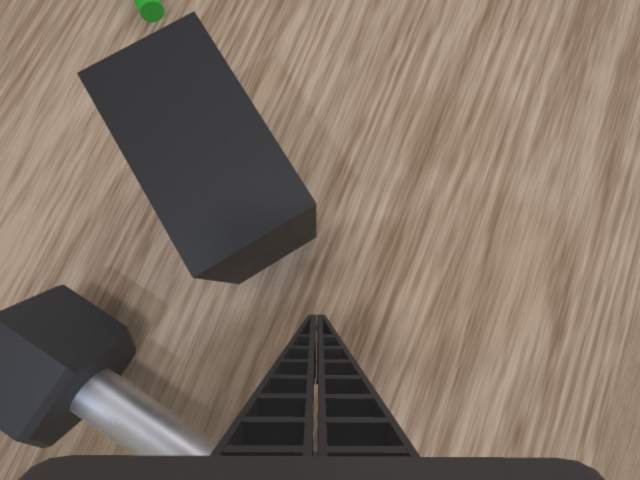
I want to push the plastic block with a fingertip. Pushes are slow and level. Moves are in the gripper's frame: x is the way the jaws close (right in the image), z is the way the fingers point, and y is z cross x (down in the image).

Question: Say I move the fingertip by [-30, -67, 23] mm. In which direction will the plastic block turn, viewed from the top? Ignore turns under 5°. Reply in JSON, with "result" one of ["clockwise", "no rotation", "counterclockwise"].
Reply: {"result": "counterclockwise"}

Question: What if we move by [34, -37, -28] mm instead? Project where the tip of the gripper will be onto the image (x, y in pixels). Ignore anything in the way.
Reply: [412, 269]

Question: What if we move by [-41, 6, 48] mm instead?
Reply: [245, 305]
